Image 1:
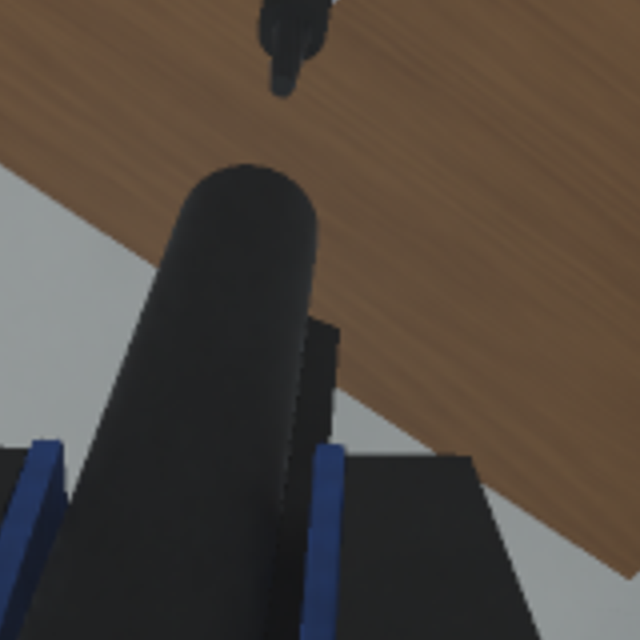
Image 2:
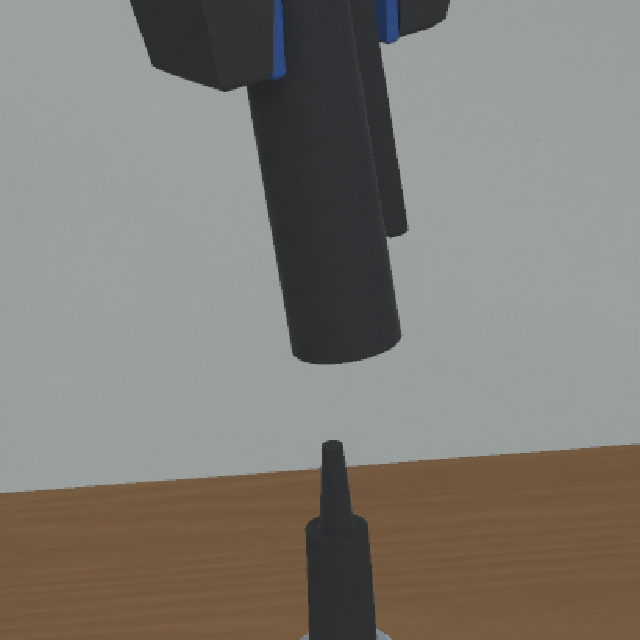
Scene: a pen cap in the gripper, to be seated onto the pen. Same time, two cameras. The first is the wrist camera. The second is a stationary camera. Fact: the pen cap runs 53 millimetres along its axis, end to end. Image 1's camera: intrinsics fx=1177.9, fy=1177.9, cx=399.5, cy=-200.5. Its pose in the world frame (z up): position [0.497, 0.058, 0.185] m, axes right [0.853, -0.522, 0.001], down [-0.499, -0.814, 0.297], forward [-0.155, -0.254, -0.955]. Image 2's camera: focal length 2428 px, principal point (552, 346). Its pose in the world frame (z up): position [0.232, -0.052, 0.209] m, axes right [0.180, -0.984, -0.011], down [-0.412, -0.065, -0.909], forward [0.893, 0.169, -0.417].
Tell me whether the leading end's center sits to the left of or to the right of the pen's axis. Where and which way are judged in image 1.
Left

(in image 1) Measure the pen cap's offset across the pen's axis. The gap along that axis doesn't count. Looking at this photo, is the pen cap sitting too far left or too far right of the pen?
It's sitting too far left.

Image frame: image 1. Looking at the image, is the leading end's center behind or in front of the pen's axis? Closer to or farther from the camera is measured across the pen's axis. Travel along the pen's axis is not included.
Behind

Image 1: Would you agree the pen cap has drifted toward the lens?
No

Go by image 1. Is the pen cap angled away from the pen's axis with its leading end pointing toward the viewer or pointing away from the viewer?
Away

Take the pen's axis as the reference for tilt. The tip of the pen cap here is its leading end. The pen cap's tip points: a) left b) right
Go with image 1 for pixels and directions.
b

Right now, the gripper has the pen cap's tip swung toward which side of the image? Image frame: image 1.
Right

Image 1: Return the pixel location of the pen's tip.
(282, 86)

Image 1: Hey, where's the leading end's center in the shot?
(248, 229)

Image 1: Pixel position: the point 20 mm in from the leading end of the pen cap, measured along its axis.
(208, 386)

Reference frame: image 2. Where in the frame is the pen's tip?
(332, 444)

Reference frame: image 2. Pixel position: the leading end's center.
(347, 346)

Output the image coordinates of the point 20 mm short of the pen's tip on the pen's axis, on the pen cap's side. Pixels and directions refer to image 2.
(322, 274)

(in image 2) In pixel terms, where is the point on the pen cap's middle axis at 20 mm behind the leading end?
(316, 160)

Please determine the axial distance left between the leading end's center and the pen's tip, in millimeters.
14

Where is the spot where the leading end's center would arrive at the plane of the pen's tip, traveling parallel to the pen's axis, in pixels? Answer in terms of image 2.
(353, 463)

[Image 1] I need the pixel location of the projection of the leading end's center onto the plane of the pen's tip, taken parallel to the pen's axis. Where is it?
(266, 133)

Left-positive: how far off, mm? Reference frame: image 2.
-2 mm

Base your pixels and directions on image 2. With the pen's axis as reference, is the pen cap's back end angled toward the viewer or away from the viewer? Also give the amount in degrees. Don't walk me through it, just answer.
7 degrees away
